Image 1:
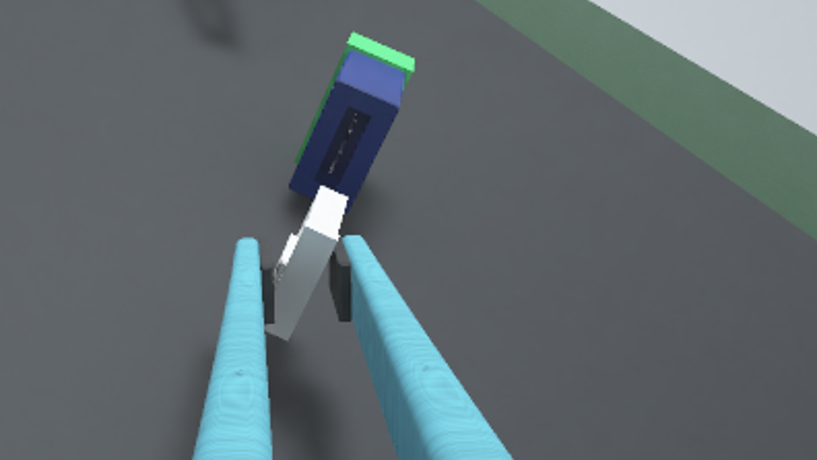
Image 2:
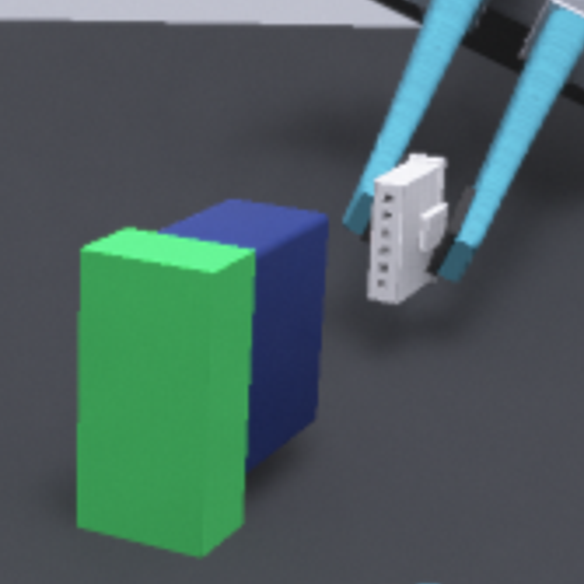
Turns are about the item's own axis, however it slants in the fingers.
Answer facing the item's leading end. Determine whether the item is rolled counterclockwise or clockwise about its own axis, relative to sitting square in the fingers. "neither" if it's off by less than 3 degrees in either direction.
Counterclockwise
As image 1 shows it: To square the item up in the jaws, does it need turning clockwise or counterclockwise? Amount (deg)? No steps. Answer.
Counterclockwise, 23.0 degrees
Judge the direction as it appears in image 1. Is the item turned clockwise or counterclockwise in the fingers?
Clockwise
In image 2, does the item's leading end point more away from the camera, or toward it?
Toward
